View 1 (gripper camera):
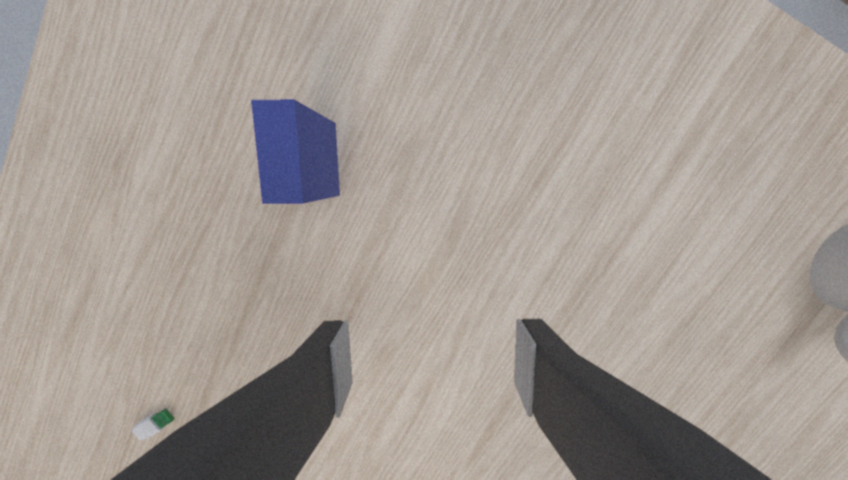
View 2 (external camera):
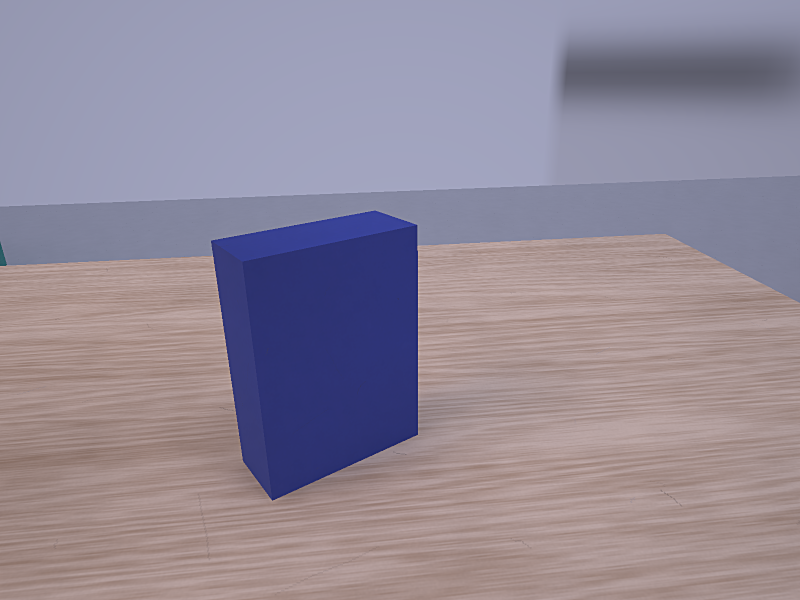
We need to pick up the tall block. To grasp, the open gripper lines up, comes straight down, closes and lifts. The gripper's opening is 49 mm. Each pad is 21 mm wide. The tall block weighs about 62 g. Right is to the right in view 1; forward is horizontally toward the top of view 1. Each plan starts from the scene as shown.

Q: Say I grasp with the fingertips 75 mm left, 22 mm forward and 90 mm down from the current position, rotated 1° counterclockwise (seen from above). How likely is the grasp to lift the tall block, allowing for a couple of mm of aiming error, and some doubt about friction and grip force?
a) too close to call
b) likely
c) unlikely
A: c

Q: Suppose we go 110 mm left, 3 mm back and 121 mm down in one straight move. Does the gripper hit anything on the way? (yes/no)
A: no

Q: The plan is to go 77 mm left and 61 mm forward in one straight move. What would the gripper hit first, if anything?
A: Nothing

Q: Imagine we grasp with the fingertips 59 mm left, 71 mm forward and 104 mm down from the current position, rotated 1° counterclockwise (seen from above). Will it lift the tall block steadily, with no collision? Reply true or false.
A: false

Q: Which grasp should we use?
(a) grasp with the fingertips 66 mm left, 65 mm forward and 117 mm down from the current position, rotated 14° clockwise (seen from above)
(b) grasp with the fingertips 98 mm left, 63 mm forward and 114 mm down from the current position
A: (a)

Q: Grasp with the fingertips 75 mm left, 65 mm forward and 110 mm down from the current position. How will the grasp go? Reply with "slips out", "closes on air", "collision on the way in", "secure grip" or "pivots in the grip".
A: secure grip
